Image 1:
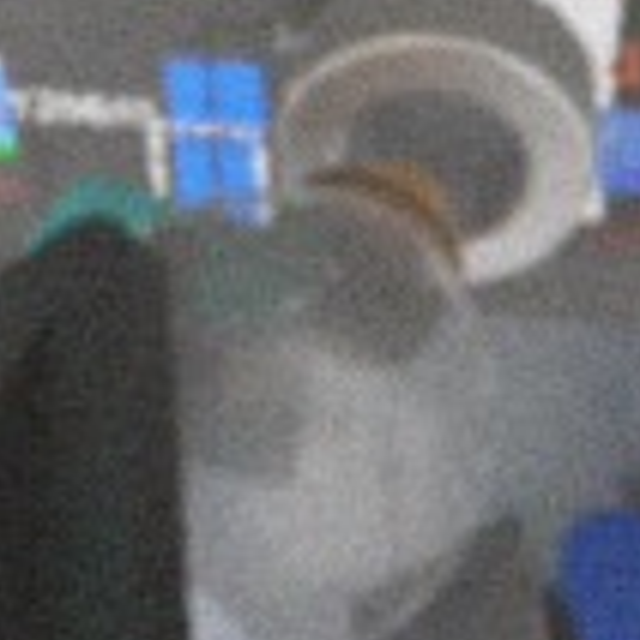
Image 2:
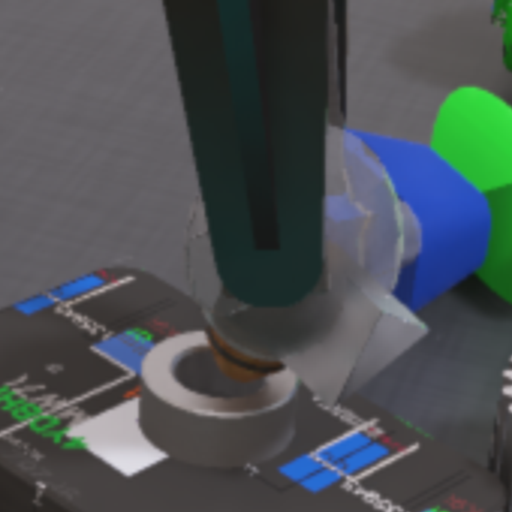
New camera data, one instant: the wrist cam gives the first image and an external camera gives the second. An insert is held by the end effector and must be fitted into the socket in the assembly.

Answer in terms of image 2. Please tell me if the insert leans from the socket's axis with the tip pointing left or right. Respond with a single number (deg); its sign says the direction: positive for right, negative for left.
-15
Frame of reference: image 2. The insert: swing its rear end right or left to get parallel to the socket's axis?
left
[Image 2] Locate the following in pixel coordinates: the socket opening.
(220, 370)
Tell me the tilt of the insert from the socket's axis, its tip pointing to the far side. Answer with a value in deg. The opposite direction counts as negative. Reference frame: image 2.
8
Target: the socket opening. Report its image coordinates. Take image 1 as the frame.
(431, 169)
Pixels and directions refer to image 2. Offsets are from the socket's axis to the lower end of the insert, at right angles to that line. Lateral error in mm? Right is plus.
2.3 mm
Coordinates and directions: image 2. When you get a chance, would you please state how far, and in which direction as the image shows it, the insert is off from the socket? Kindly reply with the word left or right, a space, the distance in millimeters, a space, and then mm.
right 2.3 mm
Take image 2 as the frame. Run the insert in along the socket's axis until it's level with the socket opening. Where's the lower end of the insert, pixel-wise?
(237, 373)
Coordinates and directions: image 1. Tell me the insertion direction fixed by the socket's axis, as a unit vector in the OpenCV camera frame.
[0.15, -0.63, 0.76]
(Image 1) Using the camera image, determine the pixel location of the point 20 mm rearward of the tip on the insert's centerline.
(277, 400)
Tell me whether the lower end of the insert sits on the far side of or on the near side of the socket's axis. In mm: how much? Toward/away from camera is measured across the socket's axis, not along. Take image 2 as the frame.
near side, 0.2 mm
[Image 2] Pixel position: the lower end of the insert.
(237, 366)
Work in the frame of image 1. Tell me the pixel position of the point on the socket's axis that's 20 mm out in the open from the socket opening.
(397, 376)
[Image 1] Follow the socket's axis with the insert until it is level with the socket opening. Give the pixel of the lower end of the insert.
(404, 183)
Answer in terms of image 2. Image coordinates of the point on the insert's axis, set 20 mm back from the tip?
(287, 258)
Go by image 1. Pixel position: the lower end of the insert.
(403, 192)
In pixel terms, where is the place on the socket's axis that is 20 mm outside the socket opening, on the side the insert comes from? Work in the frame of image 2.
(231, 244)
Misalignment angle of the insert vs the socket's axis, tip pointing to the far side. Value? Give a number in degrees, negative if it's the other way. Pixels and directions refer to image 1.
-7
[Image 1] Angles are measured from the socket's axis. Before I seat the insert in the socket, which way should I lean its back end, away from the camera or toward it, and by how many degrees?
Toward the camera, by 7 degrees.
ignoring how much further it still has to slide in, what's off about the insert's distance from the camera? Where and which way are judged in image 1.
it's too far
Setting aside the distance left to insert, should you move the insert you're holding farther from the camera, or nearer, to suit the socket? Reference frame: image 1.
Nearer
